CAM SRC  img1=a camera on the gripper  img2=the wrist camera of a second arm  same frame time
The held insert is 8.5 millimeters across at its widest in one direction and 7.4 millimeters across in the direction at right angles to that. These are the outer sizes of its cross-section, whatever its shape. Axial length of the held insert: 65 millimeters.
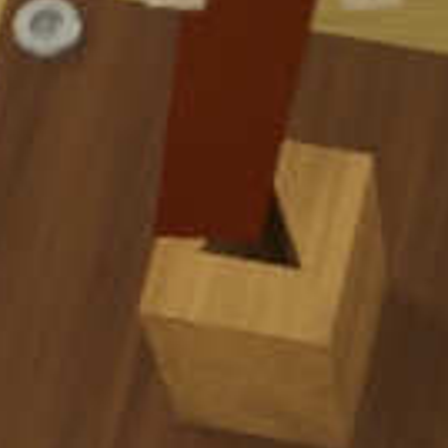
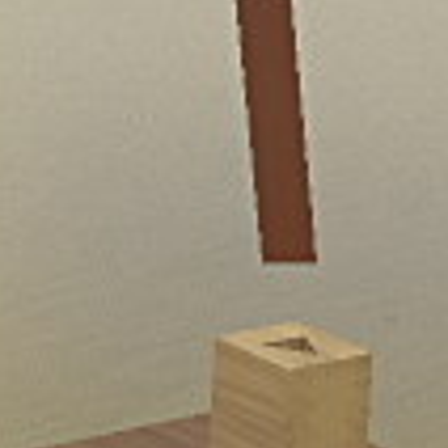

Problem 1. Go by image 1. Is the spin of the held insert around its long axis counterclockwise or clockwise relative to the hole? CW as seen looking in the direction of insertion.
Counterclockwise
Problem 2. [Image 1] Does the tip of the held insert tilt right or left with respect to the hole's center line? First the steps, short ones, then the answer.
Tip at (207, 211)
30 mm back along its center line: (233, 62)
If it were straight, that would be at (159, 39)
The difference has a component of 66.2 px right
At about 14.39 px/mm, that's 66.2 / 14.39 = 4.6 mm
Its upper end leans asin(4.6 / 30) = 9° that way, so its tip points left
=> Left
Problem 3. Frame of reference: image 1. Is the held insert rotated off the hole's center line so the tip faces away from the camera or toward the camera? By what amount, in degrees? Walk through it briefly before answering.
Tip at (207, 211)
30 mm back along its center line: (233, 62)
If it were straight, that would be at (159, 39)
The difference has a component of 36.3 px toward the camera
At about 12.73 px/mm, that's 36.3 / 12.73 = 2.9 mm
Its upper end leans asin(2.9 / 30) = 6° that way, so its tip points away from the camera
=> Away, 6°
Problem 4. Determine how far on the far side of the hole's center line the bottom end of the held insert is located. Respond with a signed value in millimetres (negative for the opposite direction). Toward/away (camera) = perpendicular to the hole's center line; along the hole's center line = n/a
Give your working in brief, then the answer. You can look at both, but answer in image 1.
Image 1: tip at (207, 211), hole at (257, 232)
Image 2: tip at (292, 257), hole at (293, 344)
Let g be the gap along the axis, d the offset away from image 1's camera, and s the offset to the right in image 1
s ≈ -3.6 mm
In image 1 it looks 2.6 mm out along the axis: 0.4 g + 0.92 d + 0.02 s = 2.6
In image 2 it looks 13.1 mm out along the axis: 0.95 g - 0.12 d - 0.28 s = 13.1
Solving: g = 12.4 mm, d = -2.5 mm
=> -2.5
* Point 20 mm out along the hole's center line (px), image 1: (233, 132)
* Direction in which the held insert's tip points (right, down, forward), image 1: [-0.17, 0.32, 0.93]
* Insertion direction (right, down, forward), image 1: [0.00, 0.38, 0.93]
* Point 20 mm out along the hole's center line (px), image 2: (301, 217)
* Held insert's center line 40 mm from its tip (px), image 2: (267, 6)
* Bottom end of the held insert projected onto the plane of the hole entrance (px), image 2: (287, 335)
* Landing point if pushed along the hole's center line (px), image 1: (223, 269)
